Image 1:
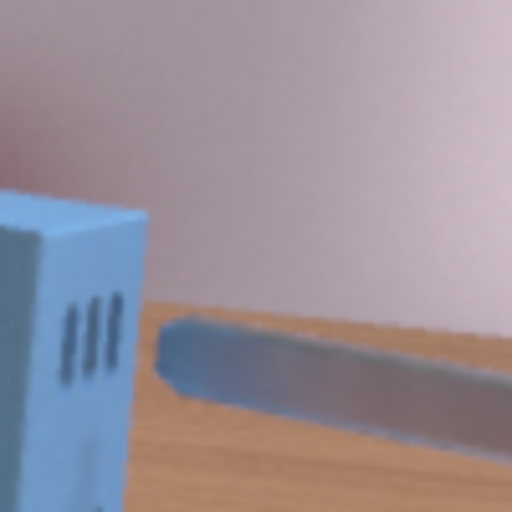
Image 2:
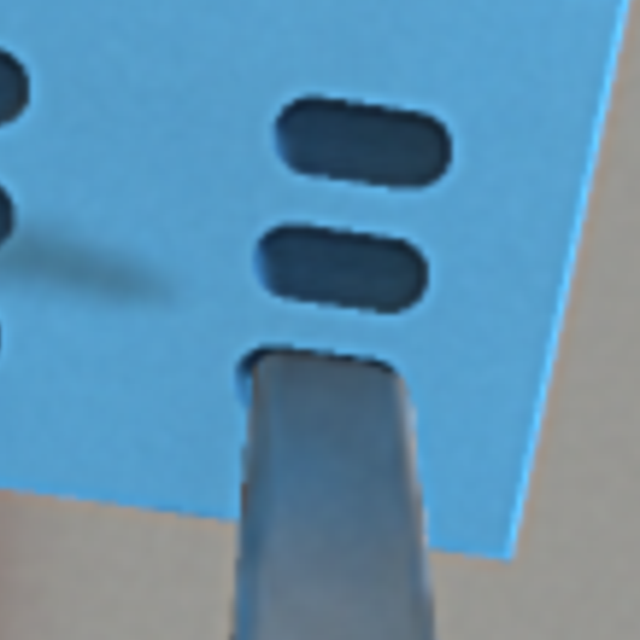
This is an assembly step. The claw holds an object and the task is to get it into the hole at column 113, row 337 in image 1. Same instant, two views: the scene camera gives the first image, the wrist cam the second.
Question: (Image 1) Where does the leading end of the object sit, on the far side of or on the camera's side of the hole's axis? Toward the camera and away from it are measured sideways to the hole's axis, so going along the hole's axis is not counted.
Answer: Camera's side

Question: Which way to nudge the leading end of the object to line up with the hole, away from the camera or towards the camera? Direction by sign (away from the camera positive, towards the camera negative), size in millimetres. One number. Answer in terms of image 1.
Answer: 4.8

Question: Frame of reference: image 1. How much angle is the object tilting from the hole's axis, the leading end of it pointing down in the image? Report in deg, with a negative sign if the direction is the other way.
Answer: -1

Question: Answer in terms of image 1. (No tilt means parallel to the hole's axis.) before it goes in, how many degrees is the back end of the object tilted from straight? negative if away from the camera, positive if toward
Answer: +6°
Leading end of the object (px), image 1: [159, 349]
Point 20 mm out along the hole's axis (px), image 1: [251, 360]
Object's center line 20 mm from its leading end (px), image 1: [297, 376]
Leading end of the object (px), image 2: [330, 374]
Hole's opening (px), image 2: [320, 388]
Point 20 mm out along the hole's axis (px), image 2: [318, 500]
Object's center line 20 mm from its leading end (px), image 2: [332, 460]
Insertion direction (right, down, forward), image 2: [0.01, -0.41, 0.91]
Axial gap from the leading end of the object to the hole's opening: 8.3 mm
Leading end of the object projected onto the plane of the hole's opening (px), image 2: [330, 332]
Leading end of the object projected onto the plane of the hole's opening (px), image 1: [103, 339]
